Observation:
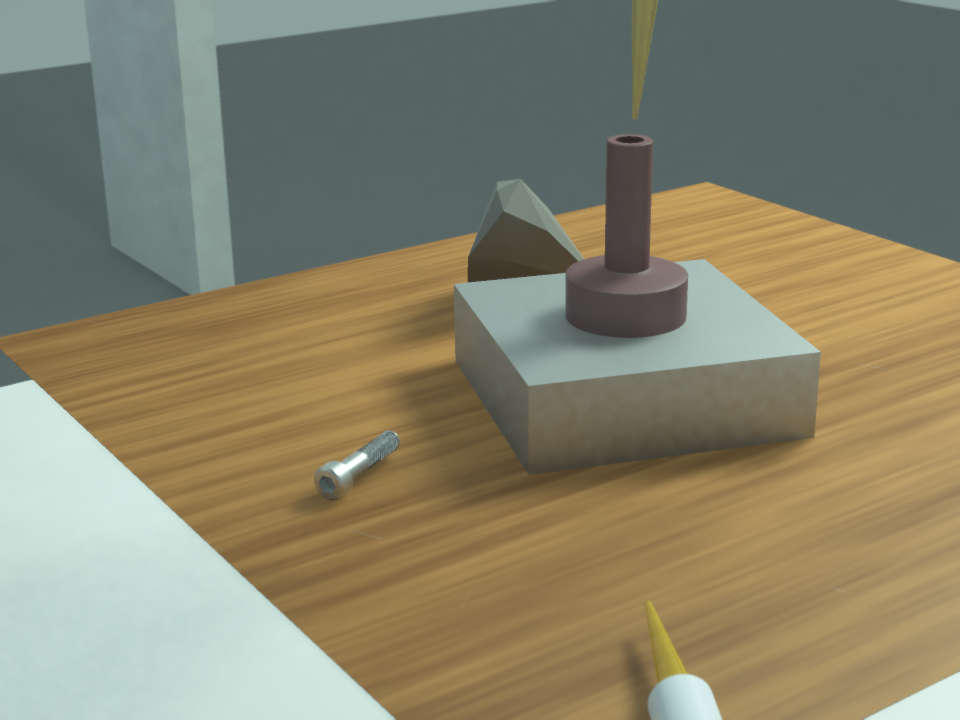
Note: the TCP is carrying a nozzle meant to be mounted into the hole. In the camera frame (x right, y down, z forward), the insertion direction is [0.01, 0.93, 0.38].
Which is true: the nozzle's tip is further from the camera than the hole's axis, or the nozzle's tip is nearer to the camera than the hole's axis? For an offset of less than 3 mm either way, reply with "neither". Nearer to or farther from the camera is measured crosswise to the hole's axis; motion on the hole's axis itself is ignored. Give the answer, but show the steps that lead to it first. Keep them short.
Lower end at (634, 118), hole at (629, 139)
Gap along the axis ≈ 9.2 mm
Pushed straight in, it lands at (633, 142)
Its miss has a component of 3.2 px nearer to the camera
Scale that way ≈ 0.67 px/mm
Offset = 3.2 / 0.67 = 4.8 mm
Answer: nearer

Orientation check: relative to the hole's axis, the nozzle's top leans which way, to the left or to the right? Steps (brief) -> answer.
Lower end at (634, 118)
30 mm back along its center line: (641, 39)
If it were straight, that would be at (636, 35)
The difference has a component of 4.8 px to the right
At about 2.82 px/mm, that's 4.8 / 2.82 = 1.7 mm
Its top leans asin(1.7 / 30) = 3° that way, so its lower end points to the left
Answer: right

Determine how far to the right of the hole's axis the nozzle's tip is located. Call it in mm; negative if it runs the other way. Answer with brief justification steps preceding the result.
Lower end at (634, 118), hole at (629, 139)
Gap along the axis ≈ 9.2 mm
Pushed straight in, it lands at (633, 142)
Its miss has a component of 4.1 px to the right
Scale that way ≈ 2.72 px/mm
Offset = 4.1 / 2.72 = 1.5 mm
Answer: +1.5

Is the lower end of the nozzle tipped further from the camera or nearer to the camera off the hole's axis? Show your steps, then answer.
If it were straight, the nozzle would be seen about 77° from end-on
It's seen about 68° from end-on
Its top leans 77 - 68 = 9° nearer to the camera, so its lower end points further from the camera
Answer: further
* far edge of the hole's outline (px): (630, 136)
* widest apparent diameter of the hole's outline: 29 px
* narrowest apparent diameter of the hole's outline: 7 px
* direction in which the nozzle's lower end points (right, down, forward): [-0.03, 0.85, 0.52]
